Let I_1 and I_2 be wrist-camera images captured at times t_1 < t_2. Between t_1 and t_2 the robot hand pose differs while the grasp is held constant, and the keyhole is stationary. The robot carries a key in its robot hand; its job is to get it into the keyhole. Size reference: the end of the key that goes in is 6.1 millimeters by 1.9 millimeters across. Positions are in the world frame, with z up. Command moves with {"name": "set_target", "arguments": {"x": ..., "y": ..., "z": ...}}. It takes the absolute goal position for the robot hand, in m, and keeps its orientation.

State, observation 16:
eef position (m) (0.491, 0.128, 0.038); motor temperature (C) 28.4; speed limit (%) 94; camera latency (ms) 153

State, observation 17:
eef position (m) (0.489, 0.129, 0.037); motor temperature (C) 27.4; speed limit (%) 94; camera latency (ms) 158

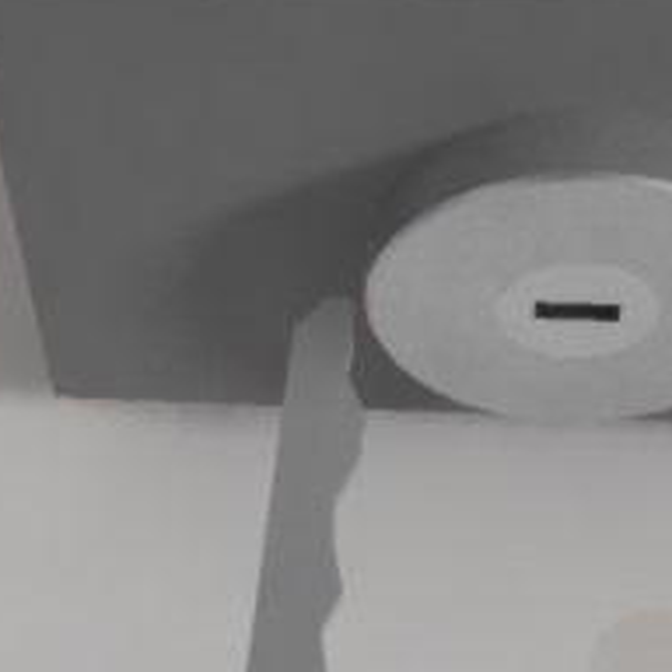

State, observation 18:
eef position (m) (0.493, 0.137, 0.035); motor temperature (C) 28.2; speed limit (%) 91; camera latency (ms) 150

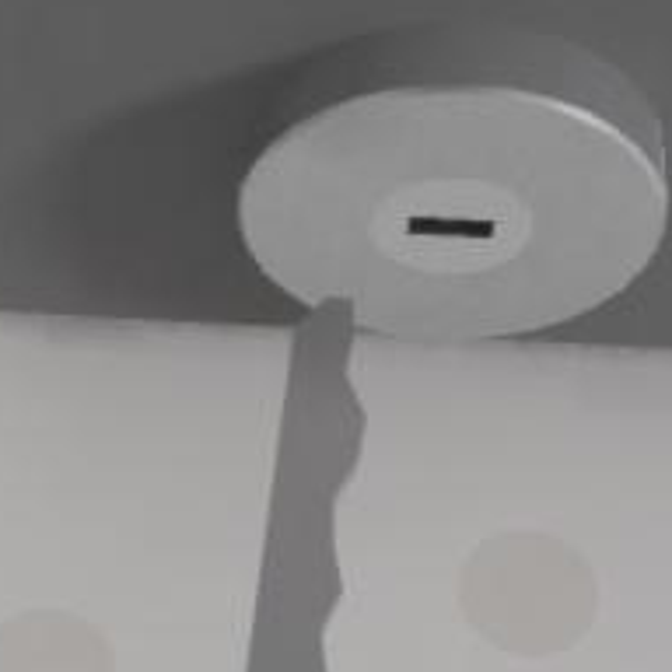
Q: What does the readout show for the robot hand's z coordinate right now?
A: 0.035 m
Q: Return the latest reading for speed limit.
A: 91%
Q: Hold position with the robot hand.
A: {"name": "set_target", "arguments": {"x": 0.493, "y": 0.137, "z": 0.035}}
